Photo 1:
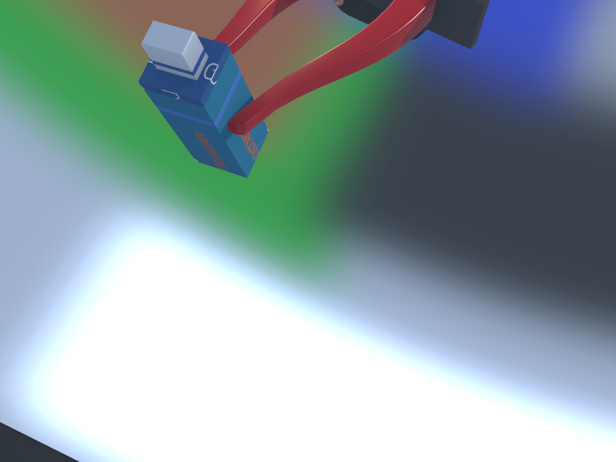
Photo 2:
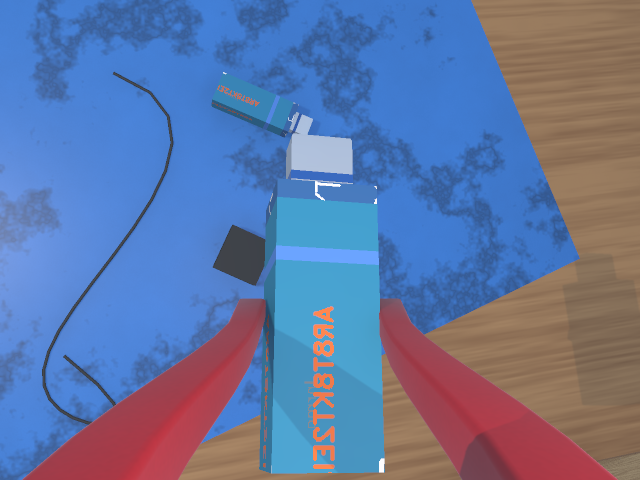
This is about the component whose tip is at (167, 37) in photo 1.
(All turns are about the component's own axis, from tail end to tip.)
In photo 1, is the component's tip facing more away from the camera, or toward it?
toward
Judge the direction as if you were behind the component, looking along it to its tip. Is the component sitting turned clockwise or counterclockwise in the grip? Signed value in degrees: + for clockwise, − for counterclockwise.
11.4
